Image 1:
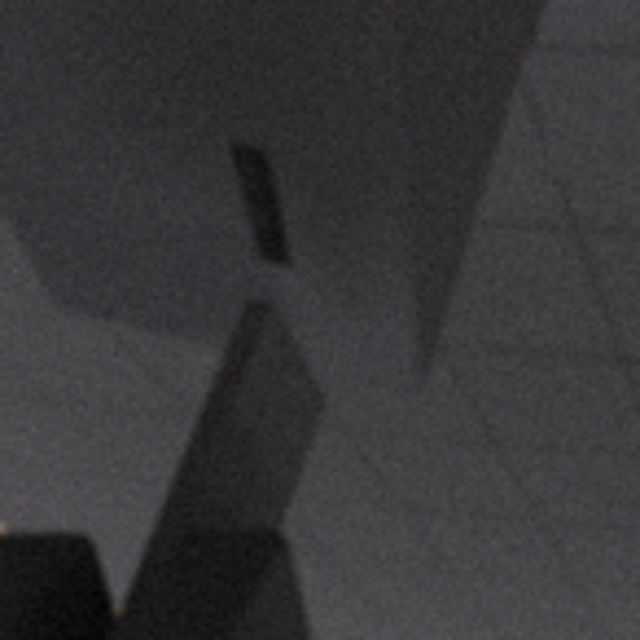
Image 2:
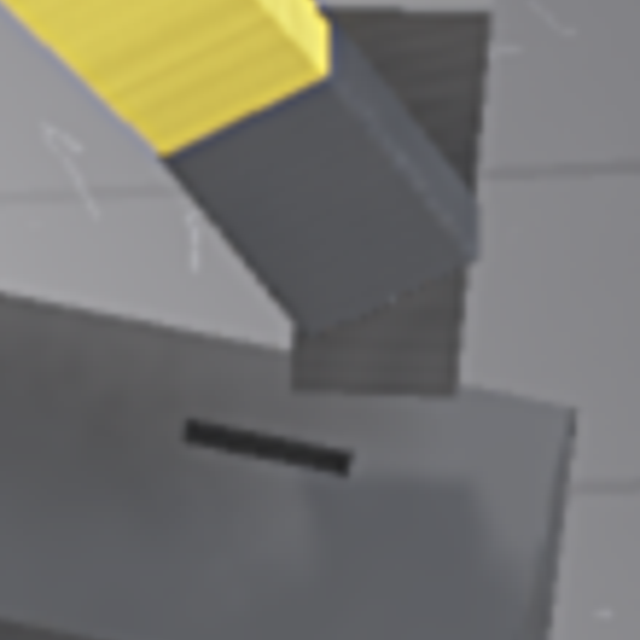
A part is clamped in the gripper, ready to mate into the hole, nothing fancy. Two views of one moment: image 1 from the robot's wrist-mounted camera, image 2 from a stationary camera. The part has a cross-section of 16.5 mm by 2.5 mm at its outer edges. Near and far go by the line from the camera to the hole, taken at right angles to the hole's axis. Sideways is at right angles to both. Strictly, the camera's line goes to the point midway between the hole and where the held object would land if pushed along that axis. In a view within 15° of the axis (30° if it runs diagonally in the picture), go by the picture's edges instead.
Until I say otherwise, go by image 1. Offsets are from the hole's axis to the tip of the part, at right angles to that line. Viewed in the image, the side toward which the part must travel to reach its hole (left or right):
Left
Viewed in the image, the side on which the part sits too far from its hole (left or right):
Right
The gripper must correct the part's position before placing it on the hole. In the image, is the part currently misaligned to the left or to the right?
To the right
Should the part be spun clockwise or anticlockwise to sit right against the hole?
clockwise
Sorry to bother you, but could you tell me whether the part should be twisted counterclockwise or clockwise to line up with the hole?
Clockwise
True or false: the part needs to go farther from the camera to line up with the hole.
False
